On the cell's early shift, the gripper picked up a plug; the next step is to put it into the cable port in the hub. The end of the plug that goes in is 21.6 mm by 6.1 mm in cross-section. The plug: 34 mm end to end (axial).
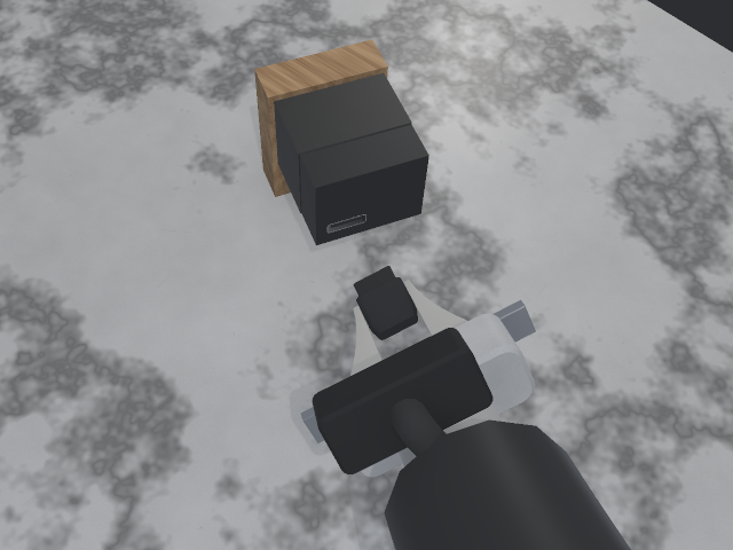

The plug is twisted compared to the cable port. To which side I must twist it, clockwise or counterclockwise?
Clockwise

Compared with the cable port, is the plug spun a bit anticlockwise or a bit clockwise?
anticlockwise

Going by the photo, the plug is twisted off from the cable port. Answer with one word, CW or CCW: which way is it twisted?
CCW
